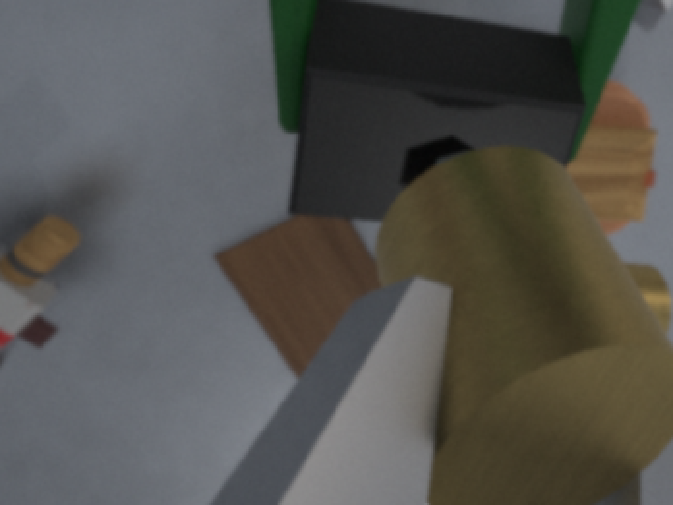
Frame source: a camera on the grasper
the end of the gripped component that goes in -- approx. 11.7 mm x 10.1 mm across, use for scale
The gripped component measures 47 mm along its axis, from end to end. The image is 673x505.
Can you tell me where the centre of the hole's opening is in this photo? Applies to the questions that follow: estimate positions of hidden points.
(444, 171)

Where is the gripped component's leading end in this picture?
(458, 175)

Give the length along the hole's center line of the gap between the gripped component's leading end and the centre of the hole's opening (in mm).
10 mm

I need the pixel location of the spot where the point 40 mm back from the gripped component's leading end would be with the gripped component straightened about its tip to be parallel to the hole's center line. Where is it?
(471, 404)

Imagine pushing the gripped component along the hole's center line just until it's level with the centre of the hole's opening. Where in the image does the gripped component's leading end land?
(456, 133)

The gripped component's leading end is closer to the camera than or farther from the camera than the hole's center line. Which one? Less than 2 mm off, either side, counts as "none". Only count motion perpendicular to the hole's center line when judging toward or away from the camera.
Closer

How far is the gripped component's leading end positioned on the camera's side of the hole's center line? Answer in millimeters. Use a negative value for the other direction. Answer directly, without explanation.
7

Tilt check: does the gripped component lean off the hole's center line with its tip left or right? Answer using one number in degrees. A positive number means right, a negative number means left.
-12

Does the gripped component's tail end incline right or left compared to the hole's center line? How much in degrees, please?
Right, 12°

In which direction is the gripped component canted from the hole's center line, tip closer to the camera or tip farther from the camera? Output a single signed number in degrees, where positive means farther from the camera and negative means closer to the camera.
-2

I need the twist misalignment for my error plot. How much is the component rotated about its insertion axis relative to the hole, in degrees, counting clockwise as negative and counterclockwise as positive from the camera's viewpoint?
-12°

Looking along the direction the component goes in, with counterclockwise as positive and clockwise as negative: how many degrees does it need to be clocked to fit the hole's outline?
12°

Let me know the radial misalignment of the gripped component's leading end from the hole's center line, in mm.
8 mm

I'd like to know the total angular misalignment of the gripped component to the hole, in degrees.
12°
